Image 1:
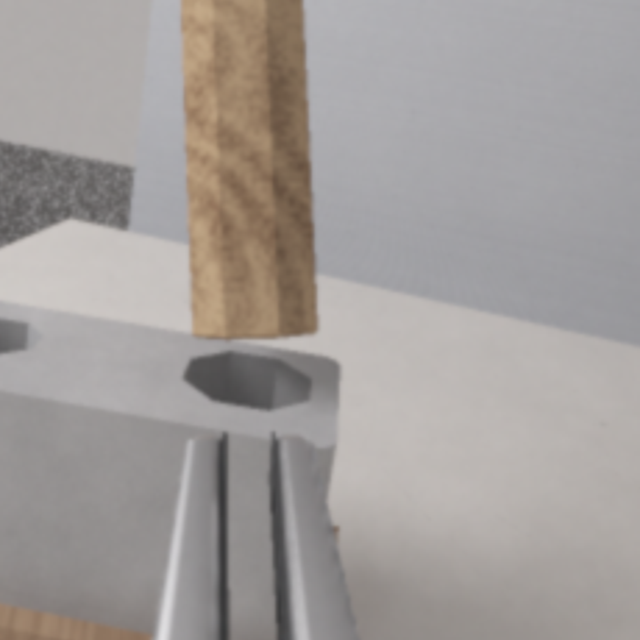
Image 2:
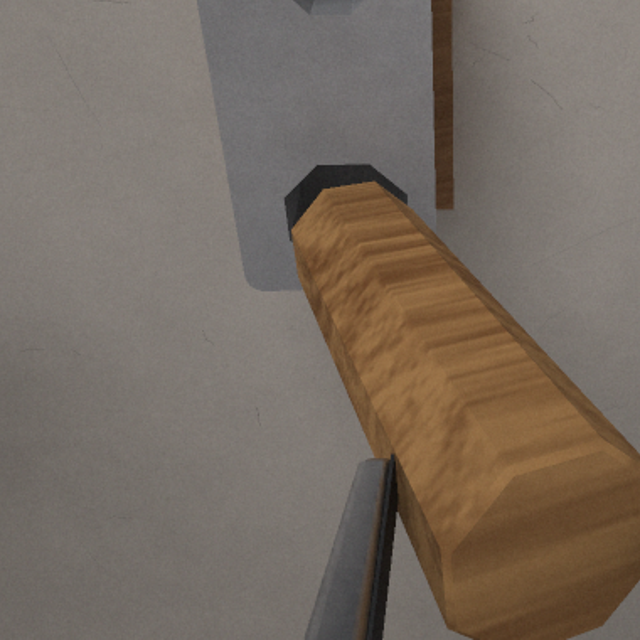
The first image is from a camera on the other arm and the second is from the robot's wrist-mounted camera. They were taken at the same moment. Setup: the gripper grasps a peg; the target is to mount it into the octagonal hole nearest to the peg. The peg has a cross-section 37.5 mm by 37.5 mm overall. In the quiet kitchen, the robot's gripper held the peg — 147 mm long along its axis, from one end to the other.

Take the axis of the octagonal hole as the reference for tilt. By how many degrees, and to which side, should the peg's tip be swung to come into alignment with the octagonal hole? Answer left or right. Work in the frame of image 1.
10 degrees, left
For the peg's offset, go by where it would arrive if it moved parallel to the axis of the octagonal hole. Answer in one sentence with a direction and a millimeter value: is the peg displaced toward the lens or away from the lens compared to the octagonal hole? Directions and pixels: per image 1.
It is displaced 3 mm away from the lens.
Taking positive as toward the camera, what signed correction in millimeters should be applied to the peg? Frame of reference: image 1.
+3 mm
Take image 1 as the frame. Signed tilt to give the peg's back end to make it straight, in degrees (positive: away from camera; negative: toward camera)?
-17°
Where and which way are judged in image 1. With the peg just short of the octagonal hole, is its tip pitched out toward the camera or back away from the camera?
Out toward the camera
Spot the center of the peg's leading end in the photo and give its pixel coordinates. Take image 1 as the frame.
x=256, y=334
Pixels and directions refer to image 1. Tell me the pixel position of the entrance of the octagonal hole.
x=248, y=378
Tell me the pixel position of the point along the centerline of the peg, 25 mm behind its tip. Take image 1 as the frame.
x=253, y=251
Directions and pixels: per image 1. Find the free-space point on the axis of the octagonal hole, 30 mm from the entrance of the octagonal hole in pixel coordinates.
x=261, y=286
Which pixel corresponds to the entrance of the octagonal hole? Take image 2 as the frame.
x=348, y=217
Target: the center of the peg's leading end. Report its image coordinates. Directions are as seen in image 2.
x=355, y=241
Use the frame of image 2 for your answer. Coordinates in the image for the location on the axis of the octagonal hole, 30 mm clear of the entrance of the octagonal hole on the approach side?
x=342, y=270
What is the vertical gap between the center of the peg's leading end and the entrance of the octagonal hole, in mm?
14
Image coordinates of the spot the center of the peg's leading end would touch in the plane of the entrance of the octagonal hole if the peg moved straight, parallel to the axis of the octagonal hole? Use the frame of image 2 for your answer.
x=357, y=218
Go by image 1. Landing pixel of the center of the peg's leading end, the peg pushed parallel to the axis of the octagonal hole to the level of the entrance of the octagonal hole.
x=250, y=375
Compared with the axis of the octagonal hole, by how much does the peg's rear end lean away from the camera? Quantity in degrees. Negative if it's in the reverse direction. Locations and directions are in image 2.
-14
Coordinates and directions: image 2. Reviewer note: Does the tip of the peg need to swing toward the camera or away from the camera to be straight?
The tip needs to swing 14° toward the camera.
